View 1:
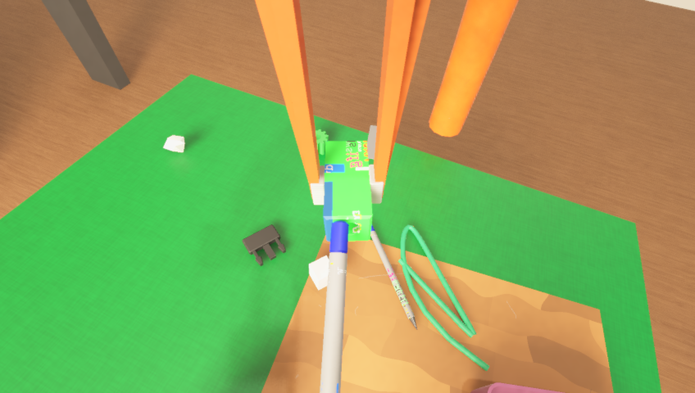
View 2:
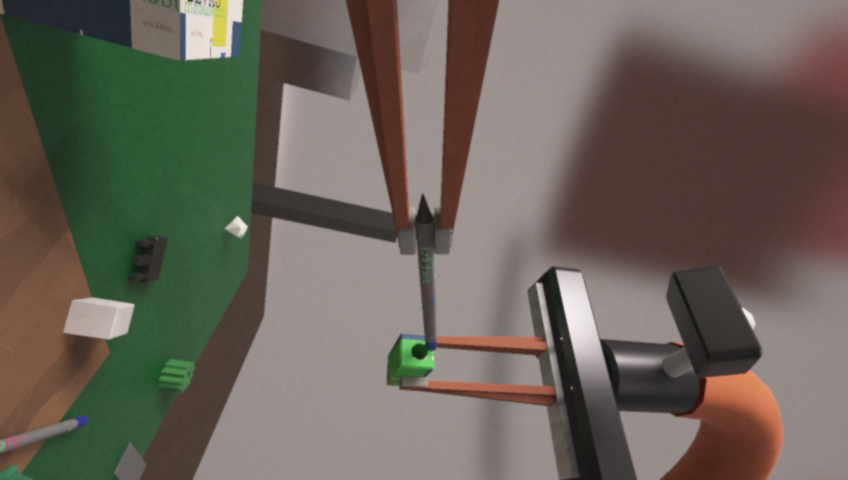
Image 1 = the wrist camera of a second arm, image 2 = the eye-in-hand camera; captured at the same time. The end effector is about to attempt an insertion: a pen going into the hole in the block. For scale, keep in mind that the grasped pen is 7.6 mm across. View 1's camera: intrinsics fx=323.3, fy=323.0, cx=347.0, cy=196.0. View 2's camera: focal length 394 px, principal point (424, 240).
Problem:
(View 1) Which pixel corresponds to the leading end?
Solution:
(340, 222)
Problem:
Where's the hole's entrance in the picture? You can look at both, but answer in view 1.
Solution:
(348, 229)
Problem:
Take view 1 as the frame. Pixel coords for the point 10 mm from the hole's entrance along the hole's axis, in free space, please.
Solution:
(349, 249)
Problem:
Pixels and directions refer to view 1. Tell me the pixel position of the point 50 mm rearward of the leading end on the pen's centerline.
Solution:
(332, 349)
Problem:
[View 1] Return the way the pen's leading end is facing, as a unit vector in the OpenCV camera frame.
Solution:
[0.05, -0.94, 0.33]
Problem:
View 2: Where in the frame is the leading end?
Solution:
(431, 346)
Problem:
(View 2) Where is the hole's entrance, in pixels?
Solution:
(419, 351)
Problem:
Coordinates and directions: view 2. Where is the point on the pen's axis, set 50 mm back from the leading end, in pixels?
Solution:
(429, 308)
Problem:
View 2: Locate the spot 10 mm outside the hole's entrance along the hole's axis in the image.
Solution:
(423, 346)
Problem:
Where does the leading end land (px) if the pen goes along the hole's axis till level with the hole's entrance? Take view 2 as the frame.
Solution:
(430, 346)
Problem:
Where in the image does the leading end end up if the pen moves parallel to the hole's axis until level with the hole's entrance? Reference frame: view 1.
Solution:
(340, 220)
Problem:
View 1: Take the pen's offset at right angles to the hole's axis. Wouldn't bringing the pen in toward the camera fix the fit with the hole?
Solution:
No
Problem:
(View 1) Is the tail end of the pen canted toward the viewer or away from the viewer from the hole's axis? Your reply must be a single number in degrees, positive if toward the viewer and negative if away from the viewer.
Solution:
-17
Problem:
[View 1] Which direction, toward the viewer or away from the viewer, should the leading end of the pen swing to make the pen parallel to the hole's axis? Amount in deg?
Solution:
away, 17°
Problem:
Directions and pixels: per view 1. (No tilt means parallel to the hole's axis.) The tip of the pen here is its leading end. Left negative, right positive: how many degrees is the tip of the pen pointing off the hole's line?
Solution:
4°
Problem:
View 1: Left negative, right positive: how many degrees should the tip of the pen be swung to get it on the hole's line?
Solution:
-4°
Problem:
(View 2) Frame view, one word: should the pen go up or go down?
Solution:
down
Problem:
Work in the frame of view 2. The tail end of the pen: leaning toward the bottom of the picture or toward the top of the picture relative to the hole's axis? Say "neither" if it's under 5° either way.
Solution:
neither
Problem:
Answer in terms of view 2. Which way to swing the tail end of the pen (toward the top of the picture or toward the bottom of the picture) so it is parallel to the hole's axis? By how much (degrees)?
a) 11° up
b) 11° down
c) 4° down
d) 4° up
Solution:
c
